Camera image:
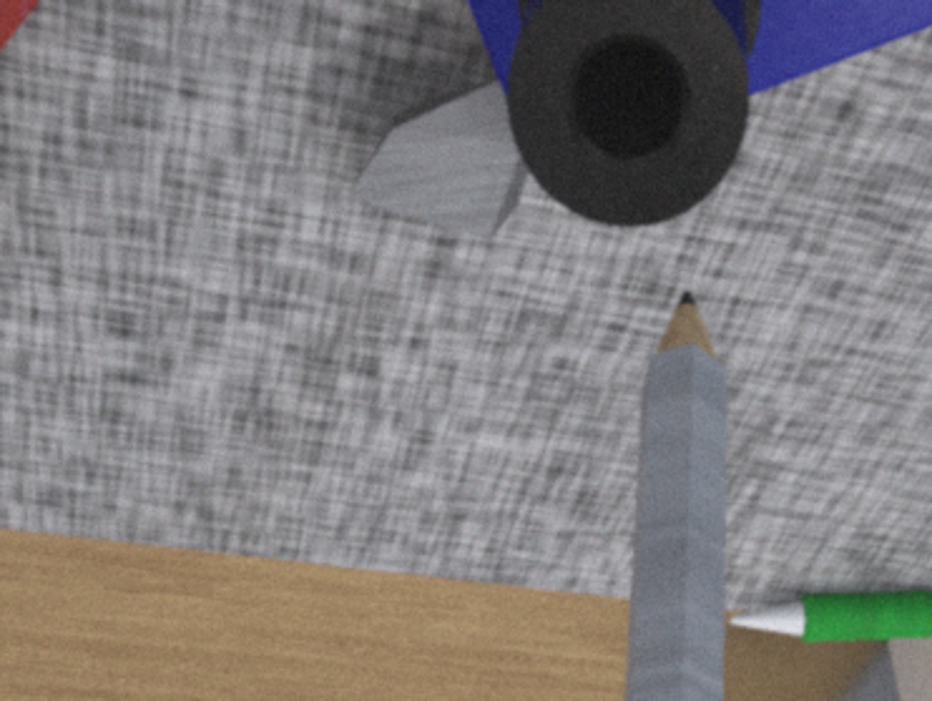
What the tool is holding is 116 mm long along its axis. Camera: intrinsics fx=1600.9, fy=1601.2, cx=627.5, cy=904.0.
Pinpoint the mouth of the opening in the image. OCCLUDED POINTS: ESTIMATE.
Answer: (627, 103)
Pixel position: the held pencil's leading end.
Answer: (687, 294)
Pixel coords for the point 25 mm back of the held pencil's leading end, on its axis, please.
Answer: (681, 453)
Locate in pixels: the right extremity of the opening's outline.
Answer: (682, 107)
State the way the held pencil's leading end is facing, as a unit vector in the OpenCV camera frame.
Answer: [0.04, -0.84, 0.54]
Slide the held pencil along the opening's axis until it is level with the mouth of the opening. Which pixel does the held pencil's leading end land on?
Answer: (687, 293)
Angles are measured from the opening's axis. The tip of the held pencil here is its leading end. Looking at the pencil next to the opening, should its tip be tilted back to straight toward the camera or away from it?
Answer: Its tip should be tilted back away from the camera.
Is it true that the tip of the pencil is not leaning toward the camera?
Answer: No
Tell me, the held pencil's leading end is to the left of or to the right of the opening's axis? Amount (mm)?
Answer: 7.5 mm right
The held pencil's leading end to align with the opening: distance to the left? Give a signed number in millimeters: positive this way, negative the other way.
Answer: 7.5
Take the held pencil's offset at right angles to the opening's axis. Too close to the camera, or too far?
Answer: Too far.
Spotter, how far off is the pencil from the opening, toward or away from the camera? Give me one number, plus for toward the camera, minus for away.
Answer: -18.9 mm
